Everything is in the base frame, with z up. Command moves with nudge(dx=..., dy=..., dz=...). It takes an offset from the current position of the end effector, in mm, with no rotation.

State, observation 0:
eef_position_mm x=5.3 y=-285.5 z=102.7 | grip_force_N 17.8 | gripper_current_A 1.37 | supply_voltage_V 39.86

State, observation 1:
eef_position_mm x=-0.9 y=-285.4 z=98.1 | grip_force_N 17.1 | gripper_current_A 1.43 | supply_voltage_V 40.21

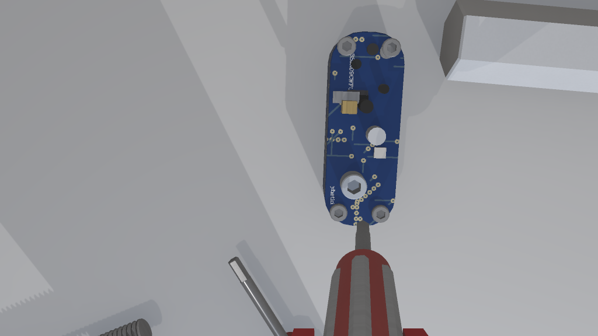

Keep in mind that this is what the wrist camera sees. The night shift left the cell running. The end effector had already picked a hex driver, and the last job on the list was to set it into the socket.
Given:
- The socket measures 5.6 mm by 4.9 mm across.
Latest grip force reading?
17.1 N
